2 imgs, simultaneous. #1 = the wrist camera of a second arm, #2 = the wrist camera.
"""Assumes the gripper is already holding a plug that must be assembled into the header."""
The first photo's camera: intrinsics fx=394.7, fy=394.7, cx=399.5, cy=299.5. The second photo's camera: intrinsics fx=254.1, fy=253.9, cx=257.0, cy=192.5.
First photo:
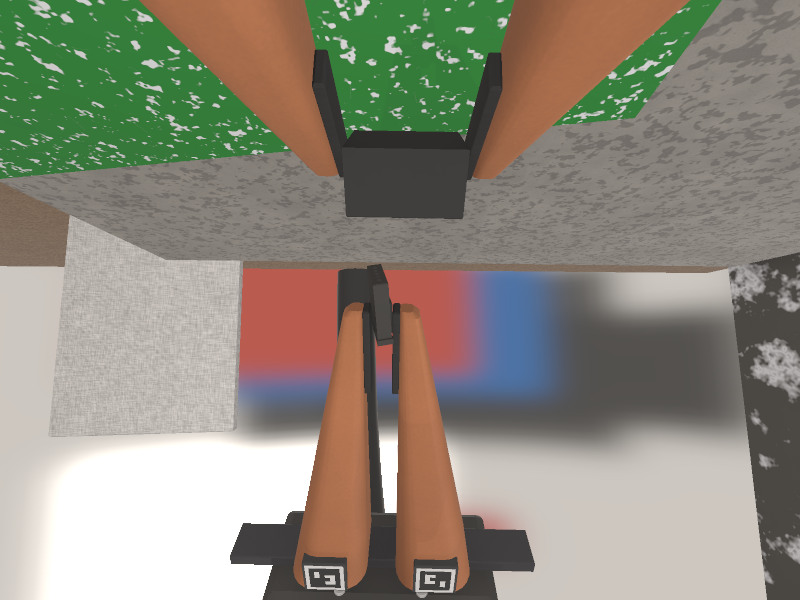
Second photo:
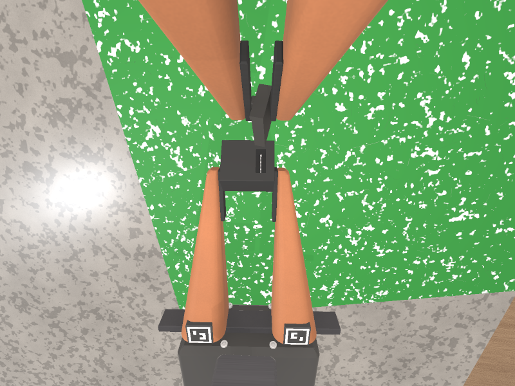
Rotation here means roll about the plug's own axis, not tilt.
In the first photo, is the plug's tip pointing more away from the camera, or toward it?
Toward
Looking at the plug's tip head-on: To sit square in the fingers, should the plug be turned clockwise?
Yes
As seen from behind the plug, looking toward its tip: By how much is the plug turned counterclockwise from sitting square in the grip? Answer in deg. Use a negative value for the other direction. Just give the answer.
-13
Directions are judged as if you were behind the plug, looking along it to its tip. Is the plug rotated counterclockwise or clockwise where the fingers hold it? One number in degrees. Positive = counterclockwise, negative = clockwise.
-13
